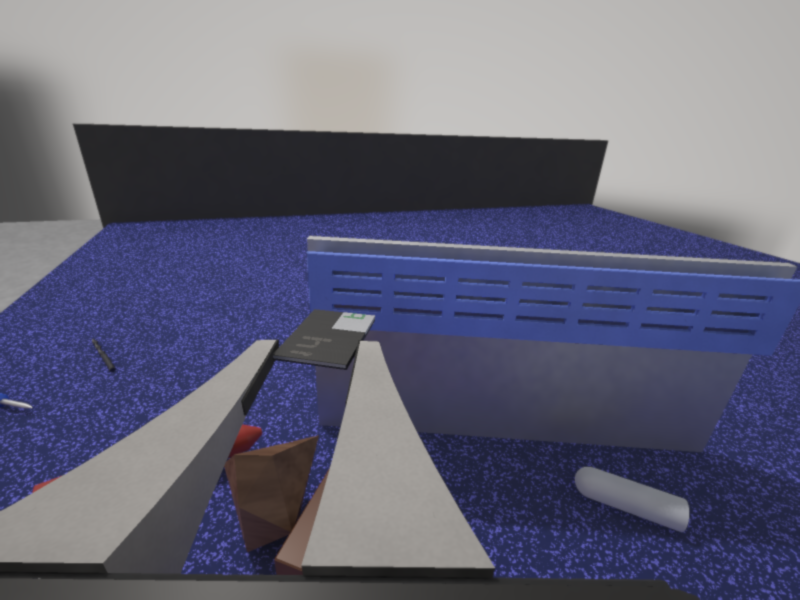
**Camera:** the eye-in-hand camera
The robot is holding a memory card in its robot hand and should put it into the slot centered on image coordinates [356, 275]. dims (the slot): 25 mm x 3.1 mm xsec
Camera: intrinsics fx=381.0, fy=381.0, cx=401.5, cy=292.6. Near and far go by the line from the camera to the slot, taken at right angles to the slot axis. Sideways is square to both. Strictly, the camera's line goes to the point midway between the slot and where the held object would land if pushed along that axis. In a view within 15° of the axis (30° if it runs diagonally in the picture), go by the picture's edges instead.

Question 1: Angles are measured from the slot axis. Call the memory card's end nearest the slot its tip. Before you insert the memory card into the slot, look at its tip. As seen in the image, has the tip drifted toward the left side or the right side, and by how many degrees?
The right side, 8 degrees

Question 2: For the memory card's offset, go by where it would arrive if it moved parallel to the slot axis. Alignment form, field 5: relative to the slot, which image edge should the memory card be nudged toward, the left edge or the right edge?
Left edge

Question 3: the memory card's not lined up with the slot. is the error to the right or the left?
to the right

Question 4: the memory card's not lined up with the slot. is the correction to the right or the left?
to the left

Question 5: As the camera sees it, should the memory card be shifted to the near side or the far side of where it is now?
the far side

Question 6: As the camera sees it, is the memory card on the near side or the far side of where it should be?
the near side
